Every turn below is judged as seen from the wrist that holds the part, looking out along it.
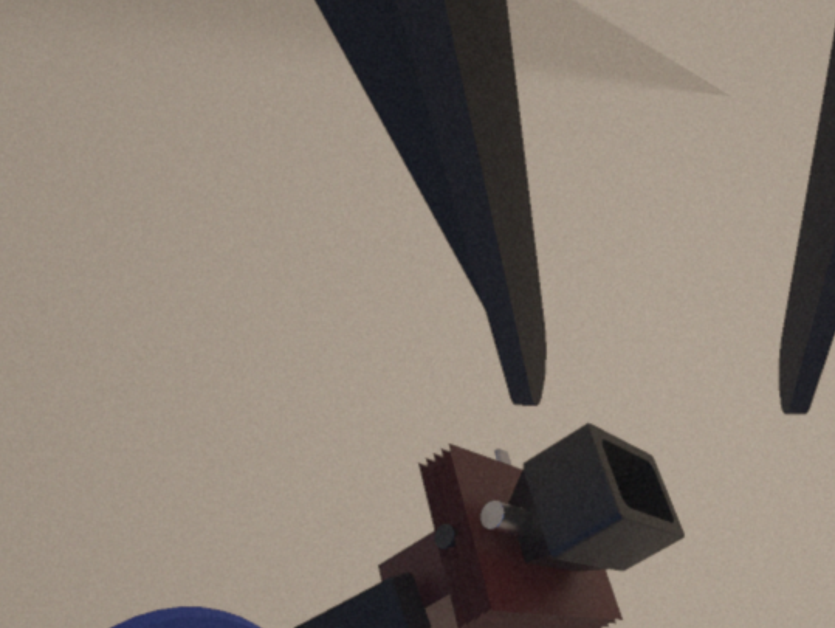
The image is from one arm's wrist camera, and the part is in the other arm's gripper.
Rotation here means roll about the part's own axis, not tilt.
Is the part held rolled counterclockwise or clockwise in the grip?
Counterclockwise
